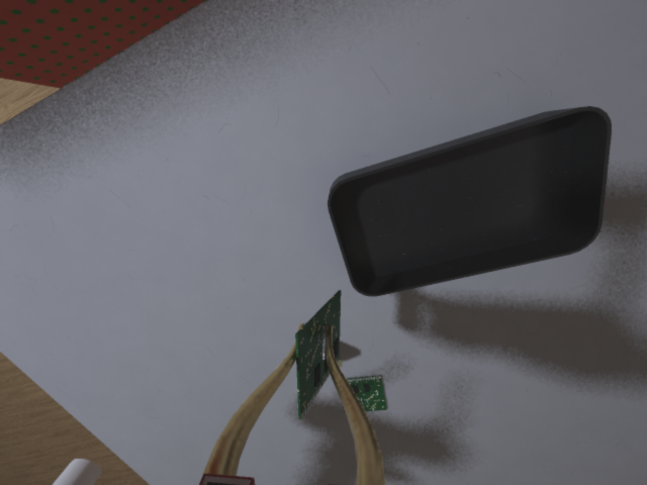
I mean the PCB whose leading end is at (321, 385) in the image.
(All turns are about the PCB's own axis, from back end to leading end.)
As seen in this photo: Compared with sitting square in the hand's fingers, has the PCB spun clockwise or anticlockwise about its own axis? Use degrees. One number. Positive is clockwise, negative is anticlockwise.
25
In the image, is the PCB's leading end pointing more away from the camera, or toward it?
Away
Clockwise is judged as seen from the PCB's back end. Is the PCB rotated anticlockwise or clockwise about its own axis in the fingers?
Clockwise
